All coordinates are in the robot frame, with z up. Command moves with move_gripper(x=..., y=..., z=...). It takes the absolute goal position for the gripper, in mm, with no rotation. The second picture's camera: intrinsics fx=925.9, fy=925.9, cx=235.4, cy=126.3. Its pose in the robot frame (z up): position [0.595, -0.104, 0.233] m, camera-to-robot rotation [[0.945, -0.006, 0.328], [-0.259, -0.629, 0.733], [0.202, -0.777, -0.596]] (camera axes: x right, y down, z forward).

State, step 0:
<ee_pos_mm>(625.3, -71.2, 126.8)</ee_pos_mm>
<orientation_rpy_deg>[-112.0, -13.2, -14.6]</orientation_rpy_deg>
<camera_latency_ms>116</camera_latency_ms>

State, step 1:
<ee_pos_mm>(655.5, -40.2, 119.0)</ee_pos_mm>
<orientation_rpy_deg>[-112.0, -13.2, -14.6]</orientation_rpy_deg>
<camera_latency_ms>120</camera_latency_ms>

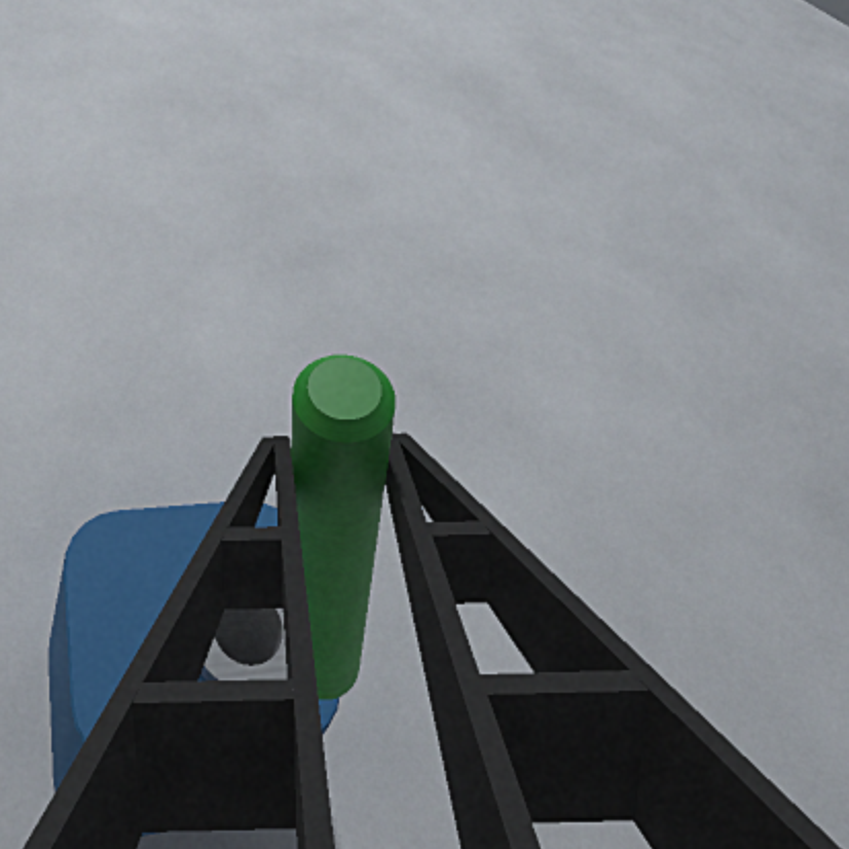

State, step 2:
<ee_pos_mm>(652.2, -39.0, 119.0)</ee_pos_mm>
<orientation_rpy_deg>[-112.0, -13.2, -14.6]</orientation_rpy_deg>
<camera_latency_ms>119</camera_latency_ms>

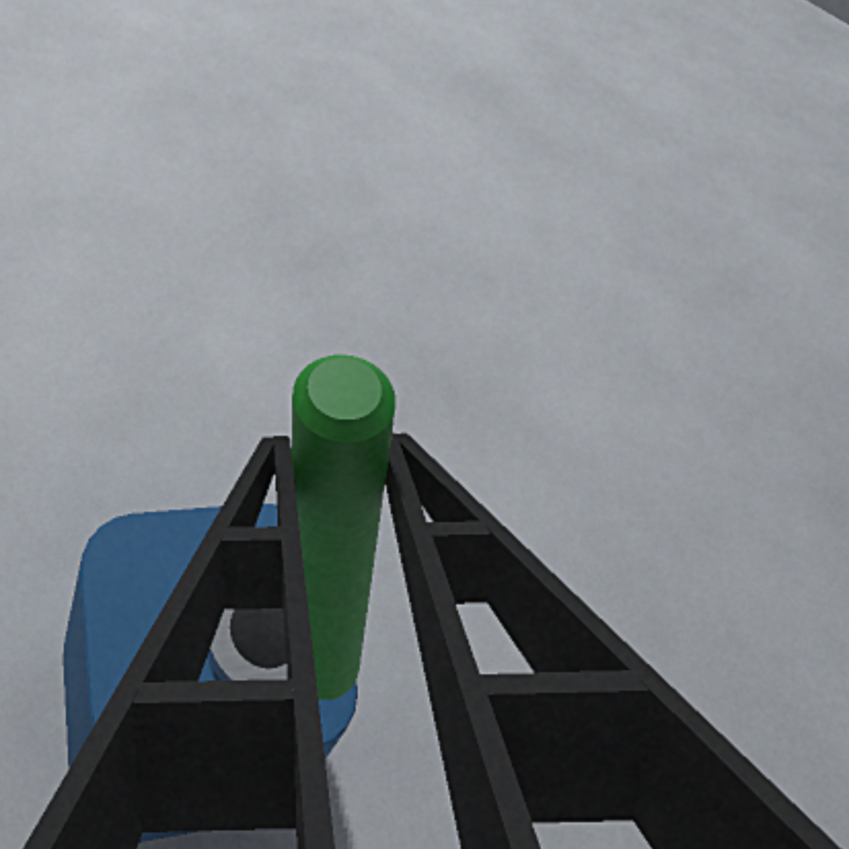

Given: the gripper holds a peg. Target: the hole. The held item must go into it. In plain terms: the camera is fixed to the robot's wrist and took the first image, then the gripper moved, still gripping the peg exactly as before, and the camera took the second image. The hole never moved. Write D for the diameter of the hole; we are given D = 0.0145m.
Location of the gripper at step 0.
(625.3, -71.2, 126.8)

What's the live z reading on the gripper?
119.0
